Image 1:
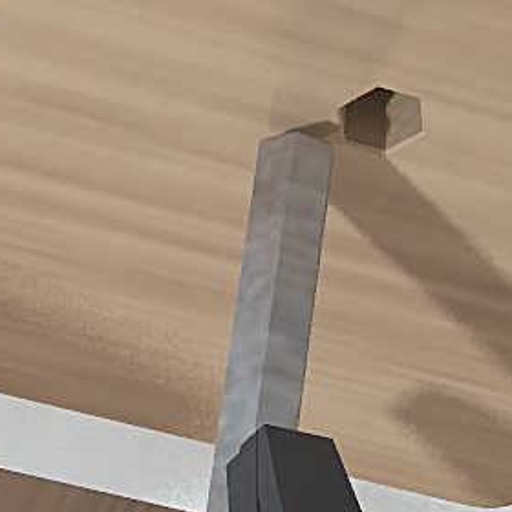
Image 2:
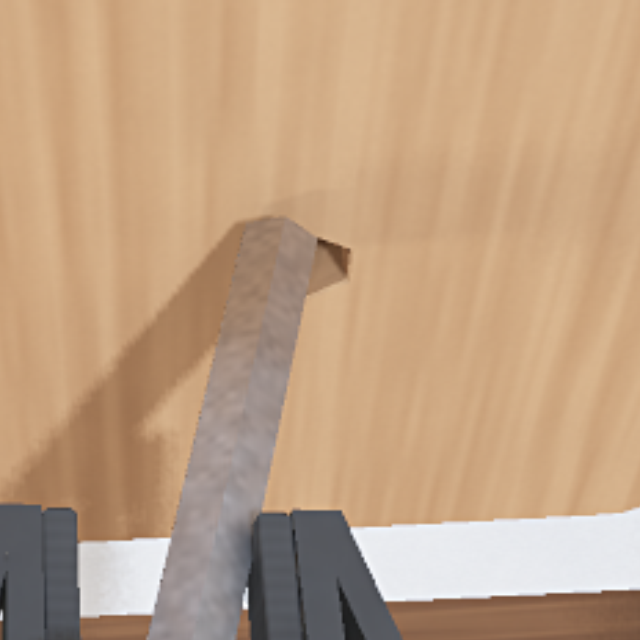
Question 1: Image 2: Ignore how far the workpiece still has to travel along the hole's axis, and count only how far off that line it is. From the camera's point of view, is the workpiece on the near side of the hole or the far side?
The near side.
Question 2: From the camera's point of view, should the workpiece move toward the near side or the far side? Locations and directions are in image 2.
Toward the far side.
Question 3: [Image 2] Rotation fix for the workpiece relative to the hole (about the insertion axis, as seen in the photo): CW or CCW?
CCW
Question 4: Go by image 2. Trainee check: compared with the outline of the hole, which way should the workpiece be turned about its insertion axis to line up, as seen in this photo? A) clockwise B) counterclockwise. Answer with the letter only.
B
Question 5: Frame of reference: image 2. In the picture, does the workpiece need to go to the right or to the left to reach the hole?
It needs to go to the right.
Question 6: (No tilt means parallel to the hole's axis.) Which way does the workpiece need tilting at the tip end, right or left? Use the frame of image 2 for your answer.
Left
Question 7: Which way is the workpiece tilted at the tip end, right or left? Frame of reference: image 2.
Right
